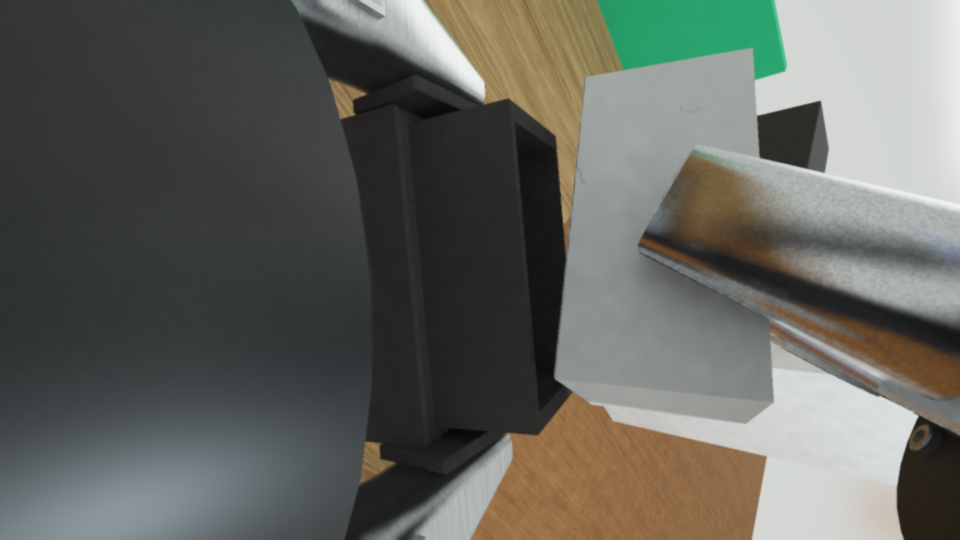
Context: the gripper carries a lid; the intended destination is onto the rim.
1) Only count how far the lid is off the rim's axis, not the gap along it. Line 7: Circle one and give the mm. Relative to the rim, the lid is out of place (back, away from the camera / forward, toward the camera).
Back, away from the camera, 8 mm

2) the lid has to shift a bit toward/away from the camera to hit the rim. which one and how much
toward, 8 mm

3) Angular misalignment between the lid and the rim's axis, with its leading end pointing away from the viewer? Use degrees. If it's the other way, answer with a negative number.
0

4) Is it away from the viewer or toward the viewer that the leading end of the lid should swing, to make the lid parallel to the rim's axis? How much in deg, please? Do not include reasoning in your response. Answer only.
0°

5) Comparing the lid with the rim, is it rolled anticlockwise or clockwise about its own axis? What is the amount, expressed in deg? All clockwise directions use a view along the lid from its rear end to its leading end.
25° clockwise

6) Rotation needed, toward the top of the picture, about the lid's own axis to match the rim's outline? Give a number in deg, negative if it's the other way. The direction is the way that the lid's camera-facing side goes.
-25

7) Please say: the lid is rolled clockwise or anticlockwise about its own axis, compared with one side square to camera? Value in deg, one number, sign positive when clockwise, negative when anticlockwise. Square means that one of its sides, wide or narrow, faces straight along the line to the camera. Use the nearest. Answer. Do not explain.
+25

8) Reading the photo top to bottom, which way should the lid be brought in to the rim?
Toward the bottom

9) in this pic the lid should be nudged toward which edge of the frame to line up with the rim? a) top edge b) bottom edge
b

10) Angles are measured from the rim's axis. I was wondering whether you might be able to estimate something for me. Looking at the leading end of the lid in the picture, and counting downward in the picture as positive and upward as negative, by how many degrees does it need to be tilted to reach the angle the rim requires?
+4°

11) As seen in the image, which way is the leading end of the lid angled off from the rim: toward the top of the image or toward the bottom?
top

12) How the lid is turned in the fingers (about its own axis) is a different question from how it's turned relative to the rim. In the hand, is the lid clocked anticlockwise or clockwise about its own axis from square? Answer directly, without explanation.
Clockwise
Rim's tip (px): (548, 264)
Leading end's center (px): (587, 246)
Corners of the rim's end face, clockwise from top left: (508, 98), (555, 136), (577, 386), (538, 435)
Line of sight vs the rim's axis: 73°
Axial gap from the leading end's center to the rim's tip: 5 mm
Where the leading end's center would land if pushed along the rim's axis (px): (559, 249)
